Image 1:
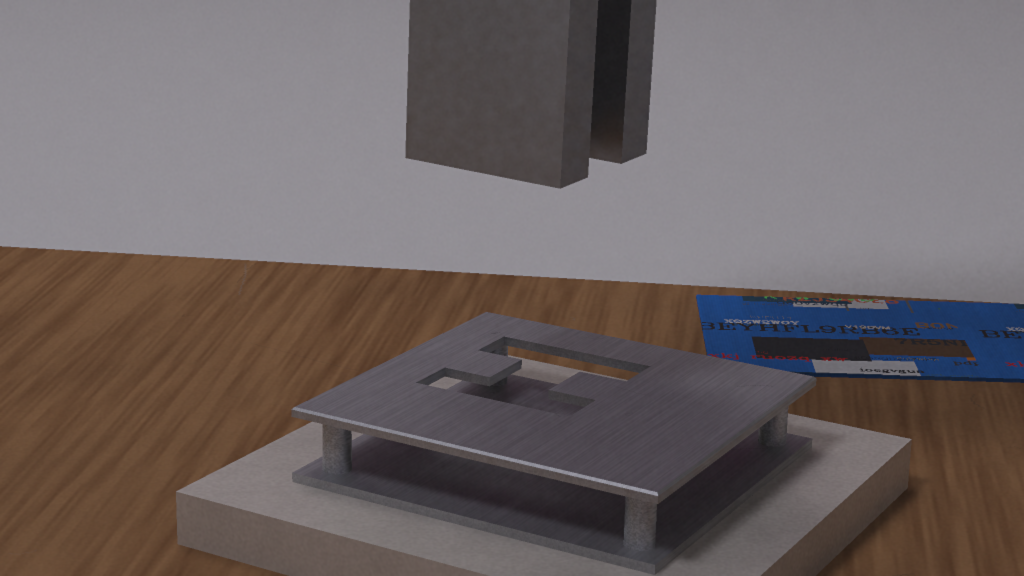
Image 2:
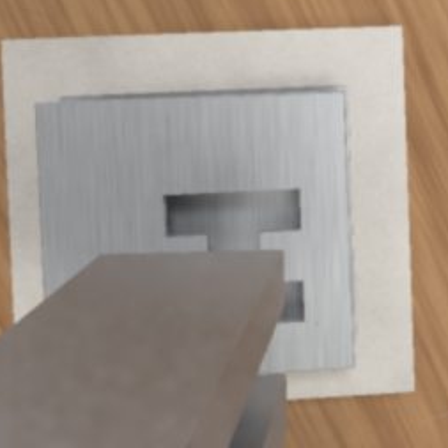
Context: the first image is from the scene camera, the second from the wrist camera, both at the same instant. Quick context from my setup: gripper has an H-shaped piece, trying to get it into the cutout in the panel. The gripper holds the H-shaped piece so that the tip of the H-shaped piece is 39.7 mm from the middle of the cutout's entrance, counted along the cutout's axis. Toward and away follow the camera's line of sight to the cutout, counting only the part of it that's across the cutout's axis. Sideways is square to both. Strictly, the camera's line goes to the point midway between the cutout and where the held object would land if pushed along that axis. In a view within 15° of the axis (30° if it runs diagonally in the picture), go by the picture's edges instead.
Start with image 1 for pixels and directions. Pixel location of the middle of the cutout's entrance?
[534, 374]

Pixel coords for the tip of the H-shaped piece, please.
[527, 155]

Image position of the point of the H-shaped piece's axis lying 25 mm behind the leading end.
[534, 11]

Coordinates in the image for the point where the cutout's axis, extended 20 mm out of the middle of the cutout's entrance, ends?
[537, 266]

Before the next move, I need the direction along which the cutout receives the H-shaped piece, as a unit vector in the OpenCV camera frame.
[-0.02, 0.96, 0.29]

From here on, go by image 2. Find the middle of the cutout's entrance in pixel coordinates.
[234, 258]

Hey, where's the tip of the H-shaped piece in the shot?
[194, 341]

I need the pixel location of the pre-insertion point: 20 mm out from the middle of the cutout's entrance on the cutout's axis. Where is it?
[211, 296]

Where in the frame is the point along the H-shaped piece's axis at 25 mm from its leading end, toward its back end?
[135, 436]

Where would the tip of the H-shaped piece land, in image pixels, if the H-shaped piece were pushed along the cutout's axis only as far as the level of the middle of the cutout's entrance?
[243, 255]

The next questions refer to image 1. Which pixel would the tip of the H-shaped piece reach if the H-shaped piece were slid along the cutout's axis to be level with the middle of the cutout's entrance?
[522, 373]

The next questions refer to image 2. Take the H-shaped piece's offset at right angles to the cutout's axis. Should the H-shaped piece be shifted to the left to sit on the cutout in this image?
Yes

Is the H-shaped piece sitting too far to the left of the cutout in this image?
No

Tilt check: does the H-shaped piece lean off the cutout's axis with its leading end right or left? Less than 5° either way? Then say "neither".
neither

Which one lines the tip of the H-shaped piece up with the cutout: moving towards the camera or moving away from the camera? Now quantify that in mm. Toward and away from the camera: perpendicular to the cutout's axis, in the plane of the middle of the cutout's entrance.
Away, 1.7 mm

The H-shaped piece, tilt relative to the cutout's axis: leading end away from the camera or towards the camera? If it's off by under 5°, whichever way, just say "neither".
neither

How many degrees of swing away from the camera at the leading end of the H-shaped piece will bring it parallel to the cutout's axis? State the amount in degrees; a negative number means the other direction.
1

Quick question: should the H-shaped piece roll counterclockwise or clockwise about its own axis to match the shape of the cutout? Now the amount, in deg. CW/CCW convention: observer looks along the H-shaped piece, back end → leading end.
Counterclockwise, 1°
